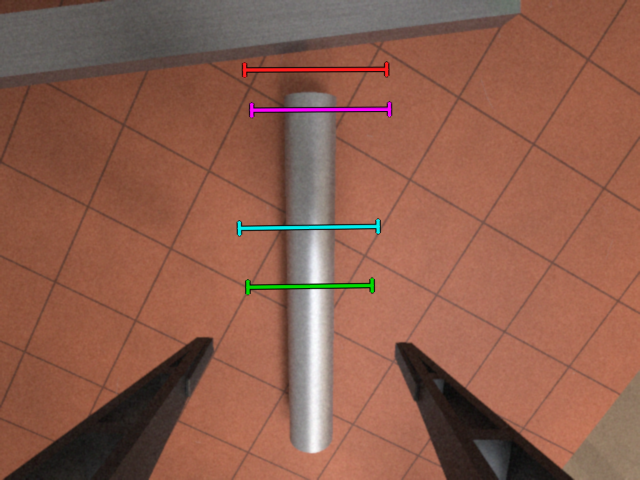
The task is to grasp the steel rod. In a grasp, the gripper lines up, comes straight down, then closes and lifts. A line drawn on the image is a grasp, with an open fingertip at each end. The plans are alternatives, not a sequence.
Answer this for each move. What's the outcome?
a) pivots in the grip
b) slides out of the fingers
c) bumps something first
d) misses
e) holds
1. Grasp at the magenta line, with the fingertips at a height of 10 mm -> a
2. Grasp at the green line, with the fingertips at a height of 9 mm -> e
